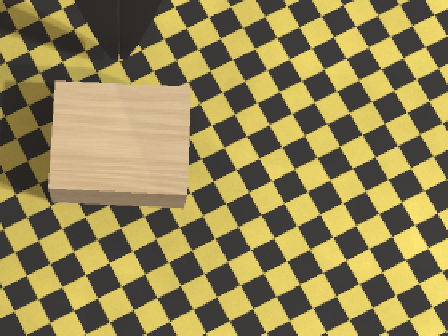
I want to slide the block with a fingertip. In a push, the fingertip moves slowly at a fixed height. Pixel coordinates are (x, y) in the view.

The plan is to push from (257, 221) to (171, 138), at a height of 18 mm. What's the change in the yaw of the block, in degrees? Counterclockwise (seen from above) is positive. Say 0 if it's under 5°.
12
